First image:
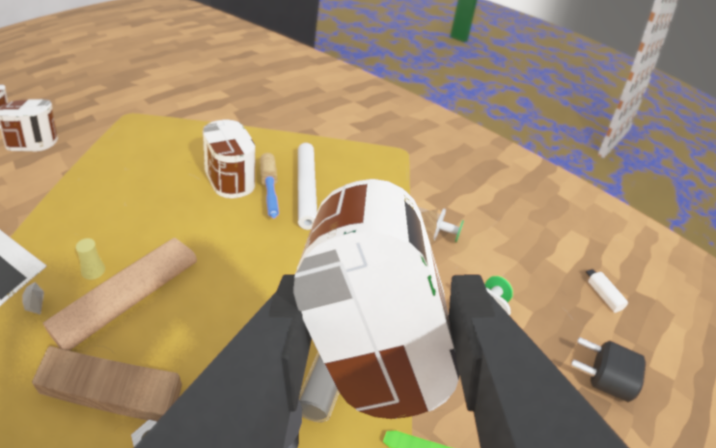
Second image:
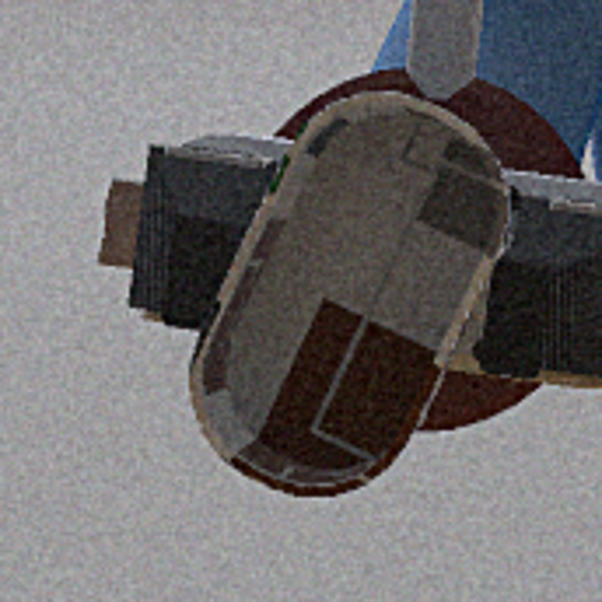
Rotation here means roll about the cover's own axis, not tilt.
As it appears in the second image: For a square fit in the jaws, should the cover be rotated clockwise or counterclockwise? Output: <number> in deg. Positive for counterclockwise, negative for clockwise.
17

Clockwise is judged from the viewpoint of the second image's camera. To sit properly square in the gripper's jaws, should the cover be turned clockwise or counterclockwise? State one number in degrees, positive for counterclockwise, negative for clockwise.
17

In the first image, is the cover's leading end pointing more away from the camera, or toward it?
away
